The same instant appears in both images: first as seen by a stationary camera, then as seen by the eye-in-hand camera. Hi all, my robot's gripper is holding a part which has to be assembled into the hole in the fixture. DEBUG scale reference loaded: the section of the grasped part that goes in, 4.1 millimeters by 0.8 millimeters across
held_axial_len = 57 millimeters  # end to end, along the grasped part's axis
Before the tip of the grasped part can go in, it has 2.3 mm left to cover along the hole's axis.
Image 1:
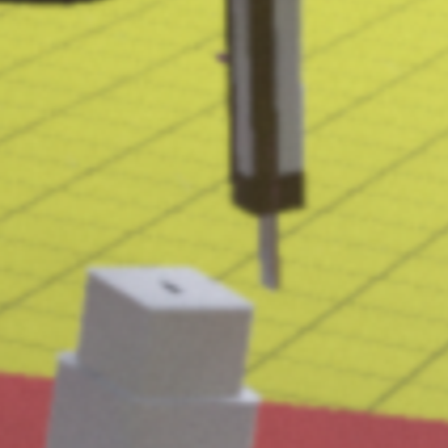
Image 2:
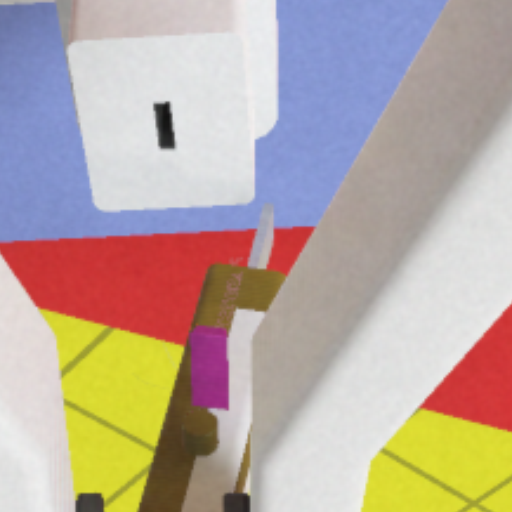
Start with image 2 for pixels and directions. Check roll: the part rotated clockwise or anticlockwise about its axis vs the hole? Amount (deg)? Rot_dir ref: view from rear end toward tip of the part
Clockwise, 4°
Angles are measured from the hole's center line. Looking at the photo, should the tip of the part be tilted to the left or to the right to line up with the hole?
To the left.
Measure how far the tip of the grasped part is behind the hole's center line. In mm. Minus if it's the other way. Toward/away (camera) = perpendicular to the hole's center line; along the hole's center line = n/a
+8
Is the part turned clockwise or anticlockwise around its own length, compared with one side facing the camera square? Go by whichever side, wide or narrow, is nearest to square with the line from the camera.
Anticlockwise
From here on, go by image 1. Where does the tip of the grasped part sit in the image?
(270, 287)
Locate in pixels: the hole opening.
(170, 287)
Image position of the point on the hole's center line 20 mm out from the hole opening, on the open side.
(195, 112)
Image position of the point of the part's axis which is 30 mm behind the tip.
(262, 22)
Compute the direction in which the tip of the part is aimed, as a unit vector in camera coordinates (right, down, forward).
[0.09, 0.91, 0.40]
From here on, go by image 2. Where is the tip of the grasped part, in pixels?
(268, 221)
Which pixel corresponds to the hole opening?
(164, 126)
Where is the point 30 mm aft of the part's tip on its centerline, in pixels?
(195, 499)
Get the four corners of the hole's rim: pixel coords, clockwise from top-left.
(154, 103), (168, 103), (174, 148), (160, 149)
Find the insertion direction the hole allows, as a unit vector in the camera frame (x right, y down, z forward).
[0.01, -0.83, 0.56]
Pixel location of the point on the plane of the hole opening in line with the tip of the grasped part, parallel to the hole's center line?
(268, 202)
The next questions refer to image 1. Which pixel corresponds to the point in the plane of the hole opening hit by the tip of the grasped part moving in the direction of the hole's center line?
(267, 307)
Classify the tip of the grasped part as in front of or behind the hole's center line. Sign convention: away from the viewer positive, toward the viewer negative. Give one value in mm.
-4
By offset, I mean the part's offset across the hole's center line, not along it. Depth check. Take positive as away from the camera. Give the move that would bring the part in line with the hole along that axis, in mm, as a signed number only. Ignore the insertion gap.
+4
